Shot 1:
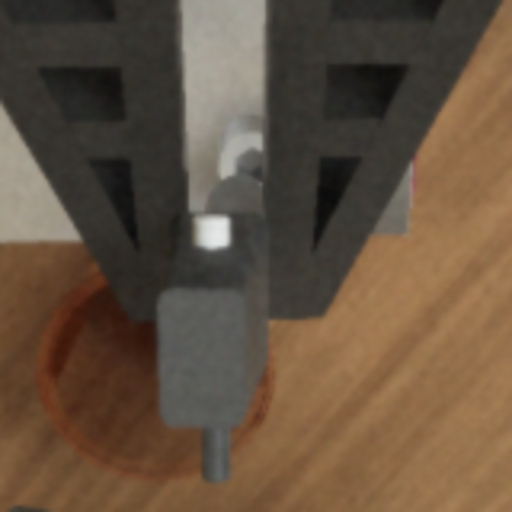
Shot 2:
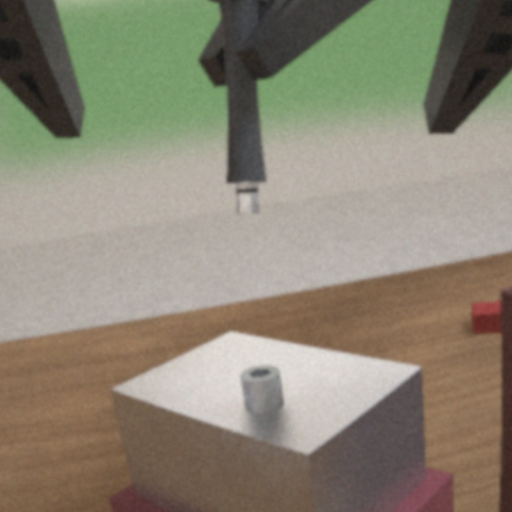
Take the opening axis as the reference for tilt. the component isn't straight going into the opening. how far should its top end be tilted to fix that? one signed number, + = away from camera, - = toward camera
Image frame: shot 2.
-11°

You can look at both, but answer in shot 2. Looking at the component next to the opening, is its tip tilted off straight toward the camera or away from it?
Its tip is tilted off toward the camera.

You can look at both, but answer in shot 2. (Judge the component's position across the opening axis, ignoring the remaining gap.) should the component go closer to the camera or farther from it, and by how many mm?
closer to the camera, 4.5 mm

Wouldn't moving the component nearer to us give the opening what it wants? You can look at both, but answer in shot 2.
Yes

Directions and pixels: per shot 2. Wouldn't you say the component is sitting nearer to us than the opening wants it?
No

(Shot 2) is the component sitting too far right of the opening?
yes

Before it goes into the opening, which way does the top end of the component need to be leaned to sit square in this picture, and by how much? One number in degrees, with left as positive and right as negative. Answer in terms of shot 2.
5°
